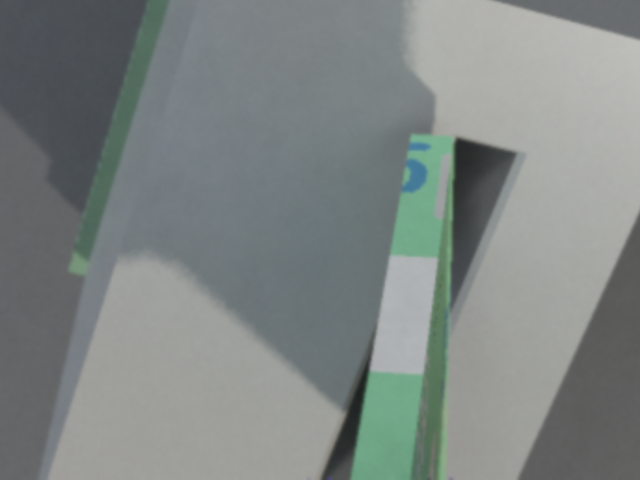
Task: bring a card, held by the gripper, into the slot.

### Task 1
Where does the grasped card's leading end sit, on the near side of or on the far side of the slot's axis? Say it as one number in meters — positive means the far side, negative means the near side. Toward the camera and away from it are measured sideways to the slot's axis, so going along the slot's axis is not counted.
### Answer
-0.002
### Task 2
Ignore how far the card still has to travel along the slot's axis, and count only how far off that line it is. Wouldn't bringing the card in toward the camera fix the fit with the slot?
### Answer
No
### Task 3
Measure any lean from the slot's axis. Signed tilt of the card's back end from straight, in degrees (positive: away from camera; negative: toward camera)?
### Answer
-7°
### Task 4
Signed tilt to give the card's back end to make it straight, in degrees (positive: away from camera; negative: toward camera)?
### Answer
+7°
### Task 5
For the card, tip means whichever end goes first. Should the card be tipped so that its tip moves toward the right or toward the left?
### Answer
Its tip should move toward the left.
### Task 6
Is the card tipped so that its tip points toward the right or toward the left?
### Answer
Its tip points toward the right.
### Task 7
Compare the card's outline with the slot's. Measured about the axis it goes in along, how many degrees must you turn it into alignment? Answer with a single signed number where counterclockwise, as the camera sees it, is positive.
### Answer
-17 degrees
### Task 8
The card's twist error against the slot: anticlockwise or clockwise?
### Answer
The twist error is anticlockwise.
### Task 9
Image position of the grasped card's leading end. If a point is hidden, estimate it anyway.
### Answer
(428, 342)
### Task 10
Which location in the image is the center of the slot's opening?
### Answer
(411, 334)
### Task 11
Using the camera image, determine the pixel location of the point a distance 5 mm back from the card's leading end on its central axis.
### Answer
(421, 403)
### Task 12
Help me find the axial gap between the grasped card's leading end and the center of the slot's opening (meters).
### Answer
0.003
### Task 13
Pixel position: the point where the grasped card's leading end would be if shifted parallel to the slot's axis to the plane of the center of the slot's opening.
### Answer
(427, 298)
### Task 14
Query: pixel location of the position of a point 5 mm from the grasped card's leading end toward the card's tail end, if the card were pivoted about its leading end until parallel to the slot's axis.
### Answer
(431, 414)
